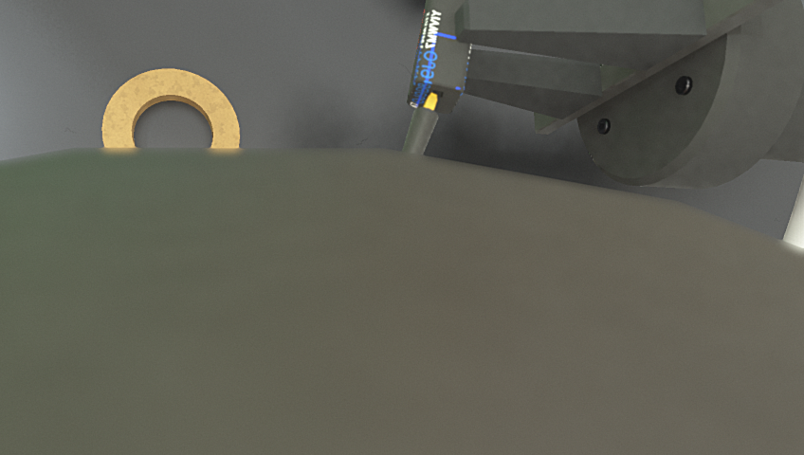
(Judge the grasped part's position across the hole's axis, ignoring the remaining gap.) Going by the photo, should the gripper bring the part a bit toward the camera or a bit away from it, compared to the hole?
A bit away from the camera, 1.5 mm.
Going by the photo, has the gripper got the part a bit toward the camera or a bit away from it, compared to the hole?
A bit toward the camera, 1.5 mm.
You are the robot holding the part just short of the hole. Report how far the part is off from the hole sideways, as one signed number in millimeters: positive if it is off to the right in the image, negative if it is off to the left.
-0.9 mm
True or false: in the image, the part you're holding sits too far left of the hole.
True
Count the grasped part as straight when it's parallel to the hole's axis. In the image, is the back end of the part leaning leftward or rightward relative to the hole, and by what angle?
Leftward, 9°
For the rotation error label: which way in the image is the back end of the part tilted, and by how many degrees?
Left, 9°
